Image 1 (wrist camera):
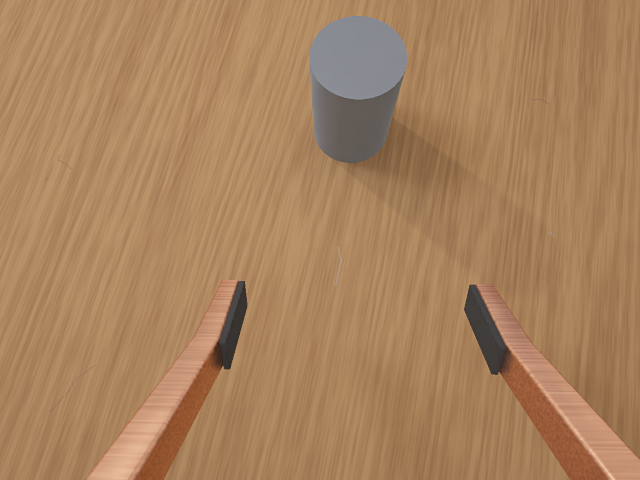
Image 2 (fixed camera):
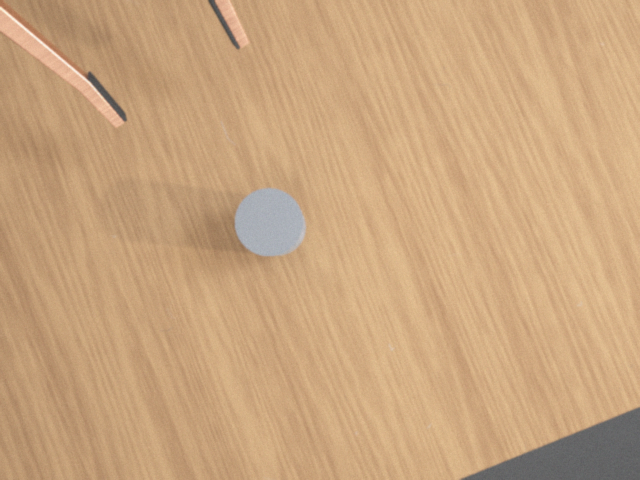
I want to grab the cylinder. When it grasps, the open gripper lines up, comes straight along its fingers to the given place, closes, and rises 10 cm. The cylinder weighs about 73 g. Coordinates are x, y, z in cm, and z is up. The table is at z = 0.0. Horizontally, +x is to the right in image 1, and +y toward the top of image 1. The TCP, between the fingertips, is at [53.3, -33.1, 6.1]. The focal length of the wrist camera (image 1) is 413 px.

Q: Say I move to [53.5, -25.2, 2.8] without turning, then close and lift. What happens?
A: It slips out as the fingers close.

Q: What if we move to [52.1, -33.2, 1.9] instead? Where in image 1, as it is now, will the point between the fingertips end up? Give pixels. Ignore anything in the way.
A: [323, 309]

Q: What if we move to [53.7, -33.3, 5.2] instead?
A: [364, 303]

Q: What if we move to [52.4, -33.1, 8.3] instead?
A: [331, 285]

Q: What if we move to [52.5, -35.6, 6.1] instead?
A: [334, 367]

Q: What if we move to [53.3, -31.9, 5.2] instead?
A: [353, 268]
